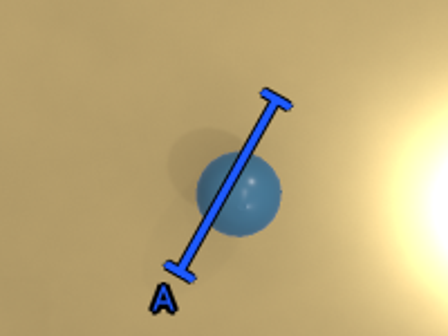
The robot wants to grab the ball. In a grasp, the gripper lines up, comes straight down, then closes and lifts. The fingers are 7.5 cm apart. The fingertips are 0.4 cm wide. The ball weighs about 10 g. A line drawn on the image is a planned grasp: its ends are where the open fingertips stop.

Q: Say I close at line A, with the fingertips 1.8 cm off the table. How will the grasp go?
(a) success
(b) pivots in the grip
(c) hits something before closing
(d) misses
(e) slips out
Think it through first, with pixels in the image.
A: Open fingertips: (179, 271) and (276, 99)
Way in: clear.
The fingers overlap it by 1.3 cm from their tips.
Width at the pads: 3.0 cm
Once gripped, the pads press on it about 15° from head-on.
Weight: about 10 g
Center of mass: (238, 194), 0.6 cm horizontally from the middle of where it's gripped
The pads can hold that.
Answer: a
